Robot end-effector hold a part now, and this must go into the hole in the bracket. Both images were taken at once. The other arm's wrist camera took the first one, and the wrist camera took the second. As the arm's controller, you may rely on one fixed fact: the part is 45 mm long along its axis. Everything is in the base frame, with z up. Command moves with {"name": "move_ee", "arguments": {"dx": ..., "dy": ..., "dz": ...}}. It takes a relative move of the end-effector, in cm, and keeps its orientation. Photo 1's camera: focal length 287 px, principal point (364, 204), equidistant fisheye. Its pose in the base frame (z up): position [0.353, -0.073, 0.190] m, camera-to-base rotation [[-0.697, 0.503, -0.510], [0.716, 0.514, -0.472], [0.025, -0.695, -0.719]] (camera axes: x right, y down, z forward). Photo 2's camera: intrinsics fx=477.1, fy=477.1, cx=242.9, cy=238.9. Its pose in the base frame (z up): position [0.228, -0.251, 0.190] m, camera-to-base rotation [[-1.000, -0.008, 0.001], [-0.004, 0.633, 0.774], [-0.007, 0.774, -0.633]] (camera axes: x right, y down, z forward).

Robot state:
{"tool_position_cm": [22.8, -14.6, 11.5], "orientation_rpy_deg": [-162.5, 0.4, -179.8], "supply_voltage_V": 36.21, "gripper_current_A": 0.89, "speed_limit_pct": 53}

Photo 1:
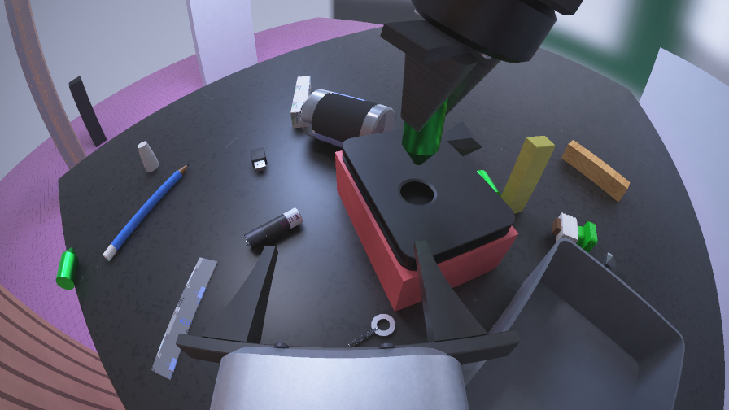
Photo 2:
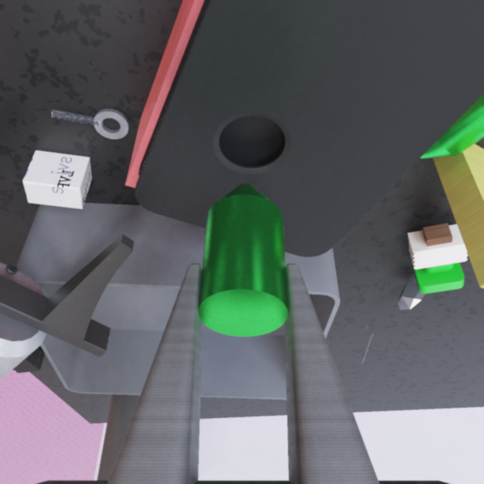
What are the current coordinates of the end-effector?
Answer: [22.8, -14.6, 11.5]
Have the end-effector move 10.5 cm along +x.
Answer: {"name": "move_ee", "arguments": {"dx": 10.5, "dy": 0.0, "dz": 0.0}}
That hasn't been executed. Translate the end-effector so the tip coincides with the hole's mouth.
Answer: {"name": "move_ee", "arguments": {"dx": -0.2, "dy": 0.2, "dz": -2.5}}
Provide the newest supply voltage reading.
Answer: 36.21 V
